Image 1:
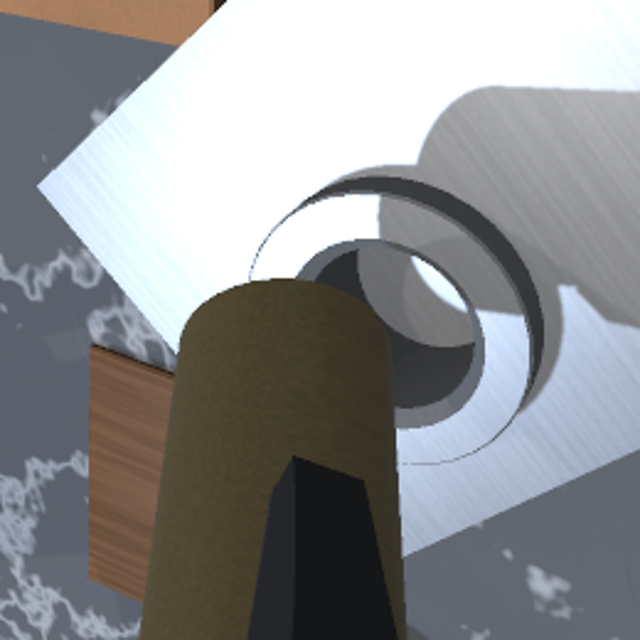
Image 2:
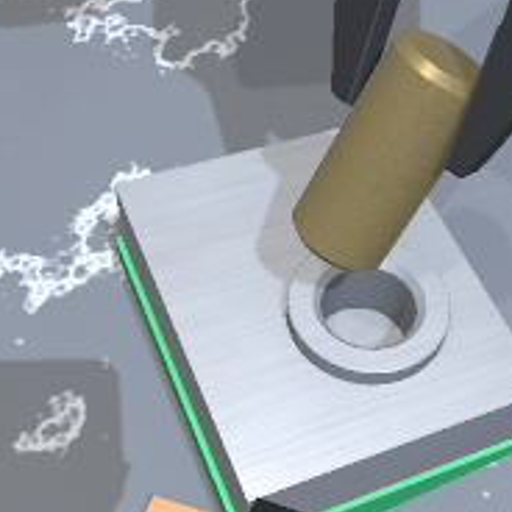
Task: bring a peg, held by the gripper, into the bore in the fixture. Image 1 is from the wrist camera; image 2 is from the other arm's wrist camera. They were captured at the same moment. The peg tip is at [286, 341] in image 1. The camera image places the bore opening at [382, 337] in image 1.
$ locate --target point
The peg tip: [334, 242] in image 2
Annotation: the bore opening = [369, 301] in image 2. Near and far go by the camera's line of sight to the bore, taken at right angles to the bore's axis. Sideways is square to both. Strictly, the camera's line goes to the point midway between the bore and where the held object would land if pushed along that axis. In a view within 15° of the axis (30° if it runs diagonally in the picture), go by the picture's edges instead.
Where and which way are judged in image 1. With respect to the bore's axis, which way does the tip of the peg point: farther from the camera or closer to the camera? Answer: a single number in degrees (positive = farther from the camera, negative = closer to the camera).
-1

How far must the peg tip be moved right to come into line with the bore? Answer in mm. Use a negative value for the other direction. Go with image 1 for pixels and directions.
+8.1

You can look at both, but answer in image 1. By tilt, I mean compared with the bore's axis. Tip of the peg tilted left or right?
Left

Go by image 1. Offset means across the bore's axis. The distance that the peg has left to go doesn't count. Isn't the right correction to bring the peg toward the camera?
No

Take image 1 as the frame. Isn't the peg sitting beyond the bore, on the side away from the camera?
No
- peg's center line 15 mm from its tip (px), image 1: [282, 453]
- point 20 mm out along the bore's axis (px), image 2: [380, 248]
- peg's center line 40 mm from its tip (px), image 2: [430, 88]
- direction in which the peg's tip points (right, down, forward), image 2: [-0.49, 0.68, 0.55]
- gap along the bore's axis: 21.0 mm
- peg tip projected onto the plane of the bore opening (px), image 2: [326, 298]
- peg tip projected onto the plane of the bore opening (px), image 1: [361, 263]

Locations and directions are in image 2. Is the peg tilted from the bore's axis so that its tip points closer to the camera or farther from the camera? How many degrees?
closer, 21°

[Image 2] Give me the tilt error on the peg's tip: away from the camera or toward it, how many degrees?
Toward the camera, 21°

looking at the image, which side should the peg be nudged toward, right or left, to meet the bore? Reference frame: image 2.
right

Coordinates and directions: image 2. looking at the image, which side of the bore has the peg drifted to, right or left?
left
